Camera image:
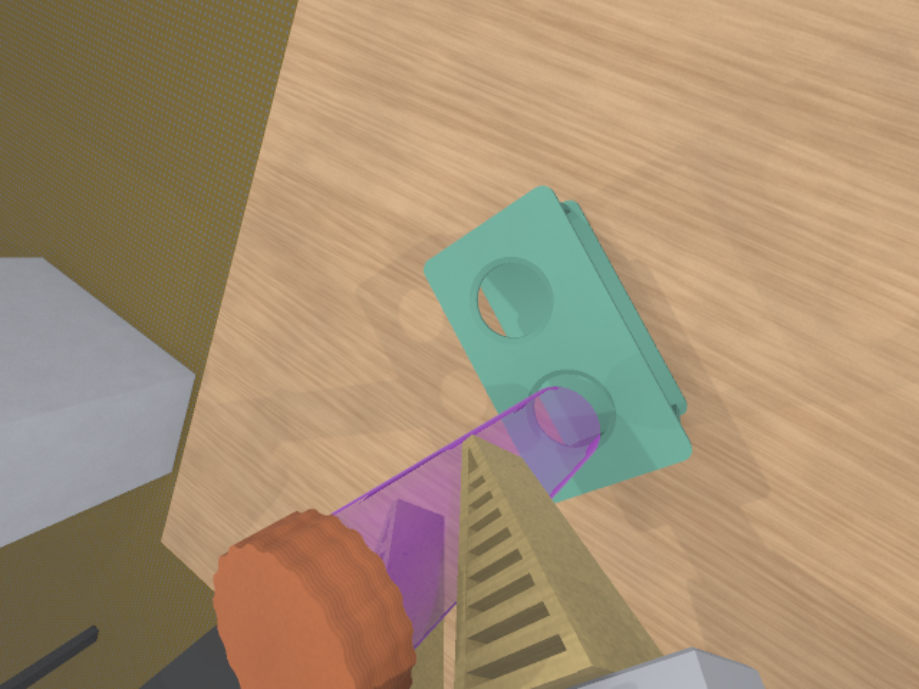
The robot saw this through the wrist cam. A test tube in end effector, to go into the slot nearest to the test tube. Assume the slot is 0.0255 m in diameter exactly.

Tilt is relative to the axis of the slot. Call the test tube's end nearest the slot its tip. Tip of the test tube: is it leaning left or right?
Right.
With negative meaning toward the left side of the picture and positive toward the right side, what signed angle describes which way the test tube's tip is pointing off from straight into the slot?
+10°
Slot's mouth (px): (569,412)
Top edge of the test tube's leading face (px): (562,390)
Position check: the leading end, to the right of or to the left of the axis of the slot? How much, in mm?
0.1 mm left
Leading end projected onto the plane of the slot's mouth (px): (569,412)
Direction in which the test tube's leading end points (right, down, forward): [0.56, -0.17, 0.81]
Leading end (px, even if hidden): (561,425)
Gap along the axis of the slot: 12.6 mm
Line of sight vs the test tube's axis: 29°
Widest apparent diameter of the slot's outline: 80 px
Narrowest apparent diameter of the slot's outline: 71 px
